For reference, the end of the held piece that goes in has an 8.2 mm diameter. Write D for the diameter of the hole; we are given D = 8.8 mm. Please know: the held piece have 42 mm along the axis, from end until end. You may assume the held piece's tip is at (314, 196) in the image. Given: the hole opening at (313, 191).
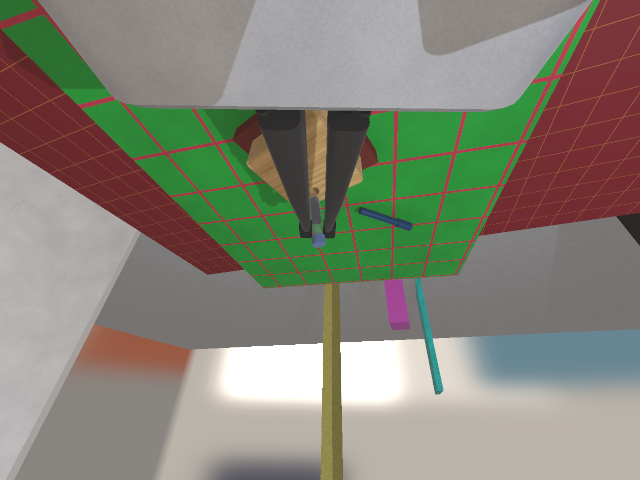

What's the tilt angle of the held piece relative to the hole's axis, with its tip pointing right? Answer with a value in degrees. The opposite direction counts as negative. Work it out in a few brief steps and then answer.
Tip at (314, 196)
30 mm back along its center line: (317, 229)
If it were straight, that would be at (312, 226)
The difference has a component of 5.1 px right
At about 1.34 px/mm, that's 5.1 / 1.34 = 3.8 mm
Its rear end leans asin(3.8 / 30) = 7° that way, so its tip points left
Final answer: -7

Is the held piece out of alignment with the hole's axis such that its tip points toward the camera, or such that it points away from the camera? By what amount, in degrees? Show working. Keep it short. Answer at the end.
Tip at (314, 196)
30 mm back along its center line: (317, 229)
If it were straight, that would be at (312, 226)
The difference has a component of 3.5 px away from the camera
At about 0.8 px/mm, that's 3.5 / 0.8 = 4.4 mm
Its rear end leans asin(4.4 / 30) = 8° that way, so its tip points toward the camera
Final answer: toward, 8 degrees

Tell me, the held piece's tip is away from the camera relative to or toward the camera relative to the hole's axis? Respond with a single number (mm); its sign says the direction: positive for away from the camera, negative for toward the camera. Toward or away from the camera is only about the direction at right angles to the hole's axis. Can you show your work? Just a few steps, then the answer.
Tip at (314, 196), hole at (313, 191)
Gap along the axis ≈ 1.5 mm
Pushed straight in, it lands at (314, 195)
Its miss has a component of 3.7 px away from the camera
Scale that way ≈ 0.89 px/mm
Offset = 3.7 / 0.89 = 4.2 mm
Final answer: 4.2
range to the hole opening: 20.4 cm
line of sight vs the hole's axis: 45 degrees
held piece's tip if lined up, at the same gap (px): (313, 192)
